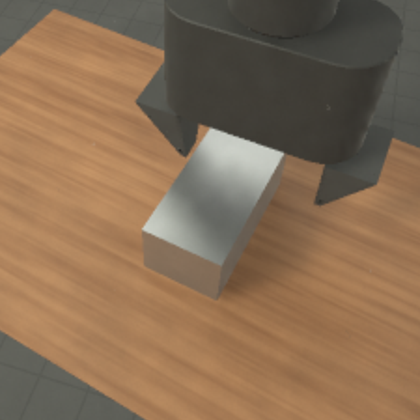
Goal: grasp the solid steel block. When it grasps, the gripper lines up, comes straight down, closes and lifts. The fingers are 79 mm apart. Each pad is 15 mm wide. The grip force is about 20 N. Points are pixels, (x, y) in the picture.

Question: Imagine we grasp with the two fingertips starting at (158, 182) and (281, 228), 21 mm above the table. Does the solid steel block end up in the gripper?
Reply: Yes.
